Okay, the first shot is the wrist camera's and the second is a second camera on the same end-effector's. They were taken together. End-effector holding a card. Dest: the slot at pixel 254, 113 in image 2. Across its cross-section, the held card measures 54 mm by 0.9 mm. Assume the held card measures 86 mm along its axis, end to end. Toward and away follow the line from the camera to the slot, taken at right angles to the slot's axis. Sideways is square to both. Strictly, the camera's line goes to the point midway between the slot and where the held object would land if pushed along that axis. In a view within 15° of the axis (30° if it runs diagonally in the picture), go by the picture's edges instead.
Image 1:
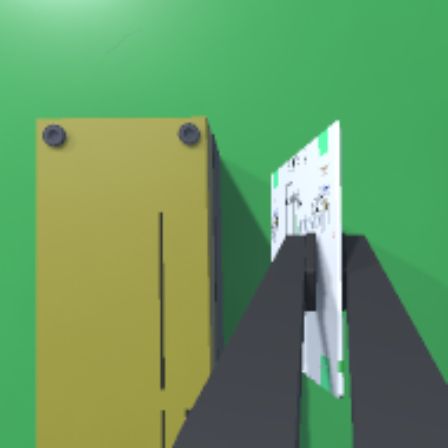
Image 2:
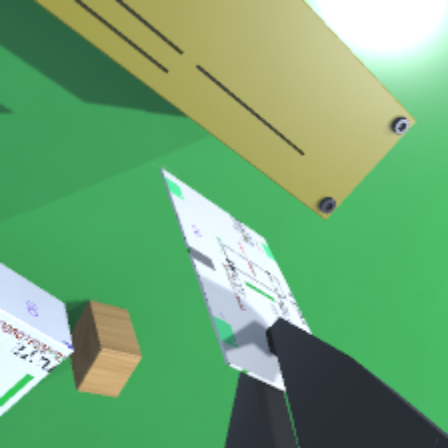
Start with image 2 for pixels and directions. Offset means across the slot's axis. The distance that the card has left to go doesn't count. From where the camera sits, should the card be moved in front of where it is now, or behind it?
in front
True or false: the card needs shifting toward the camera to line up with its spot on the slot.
True
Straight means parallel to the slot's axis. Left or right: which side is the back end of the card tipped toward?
Left
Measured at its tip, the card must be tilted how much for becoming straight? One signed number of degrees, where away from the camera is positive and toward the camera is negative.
+3°
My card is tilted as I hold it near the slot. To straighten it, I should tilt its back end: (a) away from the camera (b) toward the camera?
b
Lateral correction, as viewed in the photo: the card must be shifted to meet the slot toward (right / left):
Right
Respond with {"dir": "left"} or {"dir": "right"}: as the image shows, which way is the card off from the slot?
{"dir": "left"}
